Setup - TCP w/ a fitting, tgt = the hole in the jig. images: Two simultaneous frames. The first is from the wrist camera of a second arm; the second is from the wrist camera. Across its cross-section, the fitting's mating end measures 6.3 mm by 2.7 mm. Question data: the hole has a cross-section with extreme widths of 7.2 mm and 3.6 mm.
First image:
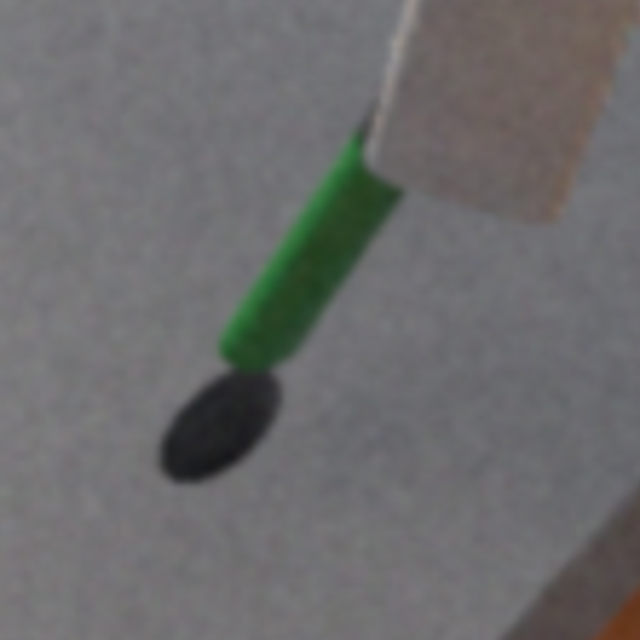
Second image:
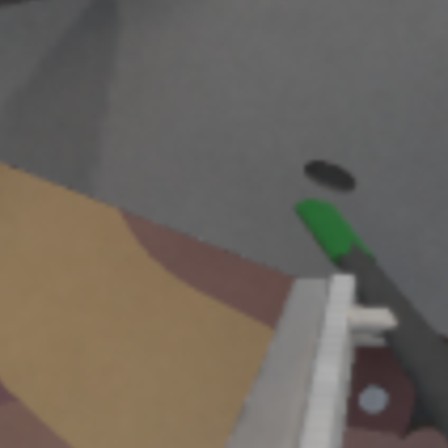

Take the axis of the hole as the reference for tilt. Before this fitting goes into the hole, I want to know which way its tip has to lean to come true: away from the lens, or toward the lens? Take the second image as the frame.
Away from the lens

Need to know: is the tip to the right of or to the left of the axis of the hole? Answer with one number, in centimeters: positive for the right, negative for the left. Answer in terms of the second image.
-0.09

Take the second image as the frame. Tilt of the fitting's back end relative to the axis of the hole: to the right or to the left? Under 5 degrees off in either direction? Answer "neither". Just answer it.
Right

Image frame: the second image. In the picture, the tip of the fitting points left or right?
left

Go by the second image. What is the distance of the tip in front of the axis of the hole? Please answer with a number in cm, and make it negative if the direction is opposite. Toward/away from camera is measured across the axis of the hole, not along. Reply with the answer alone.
-0.11

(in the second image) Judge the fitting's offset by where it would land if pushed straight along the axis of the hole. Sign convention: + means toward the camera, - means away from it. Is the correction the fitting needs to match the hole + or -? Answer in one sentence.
The correction is +.

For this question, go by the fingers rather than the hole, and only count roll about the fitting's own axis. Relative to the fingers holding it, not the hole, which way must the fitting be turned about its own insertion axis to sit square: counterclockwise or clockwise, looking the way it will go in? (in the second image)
Counterclockwise
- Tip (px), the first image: [259, 343]
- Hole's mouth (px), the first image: [221, 424]
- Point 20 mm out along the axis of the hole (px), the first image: [281, 171]
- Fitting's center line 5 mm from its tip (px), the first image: [320, 251]
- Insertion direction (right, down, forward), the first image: [-0.14, 0.53, 0.83]
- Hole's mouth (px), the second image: [330, 177]
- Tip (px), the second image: [314, 208]
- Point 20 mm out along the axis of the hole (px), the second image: [315, 235]
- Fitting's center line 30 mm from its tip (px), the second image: [435, 370]
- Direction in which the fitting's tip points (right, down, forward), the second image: [-0.48, -0.60, 0.64]
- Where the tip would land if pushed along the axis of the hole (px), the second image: [321, 183]
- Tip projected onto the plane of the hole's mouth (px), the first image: [232, 452]

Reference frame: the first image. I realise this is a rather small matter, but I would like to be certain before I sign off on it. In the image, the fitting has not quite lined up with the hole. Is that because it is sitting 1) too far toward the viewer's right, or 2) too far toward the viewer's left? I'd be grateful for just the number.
1

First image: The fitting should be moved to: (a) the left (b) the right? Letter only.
a
